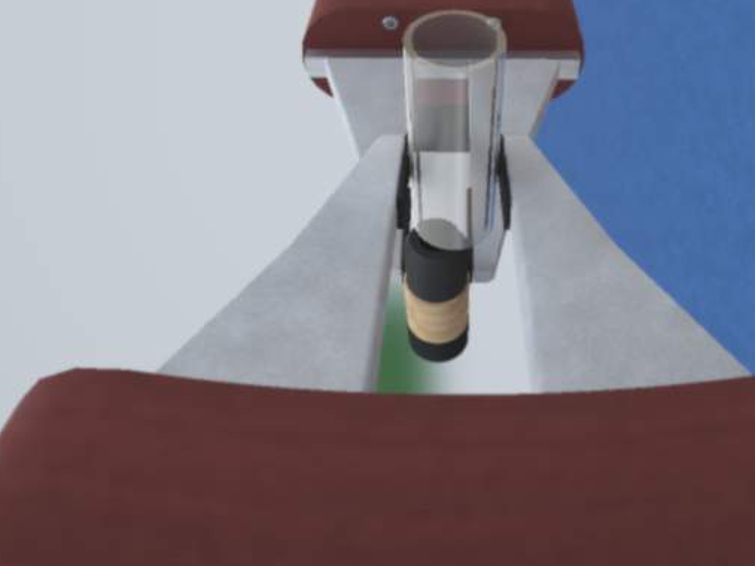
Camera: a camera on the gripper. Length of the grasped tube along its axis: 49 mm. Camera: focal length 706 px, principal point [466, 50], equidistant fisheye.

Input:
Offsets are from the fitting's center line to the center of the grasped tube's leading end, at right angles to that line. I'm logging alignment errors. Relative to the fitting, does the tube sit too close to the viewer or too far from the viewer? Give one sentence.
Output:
It sits too far from the viewer.
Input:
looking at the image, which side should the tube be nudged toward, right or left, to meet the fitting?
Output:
left
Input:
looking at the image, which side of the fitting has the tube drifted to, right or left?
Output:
right
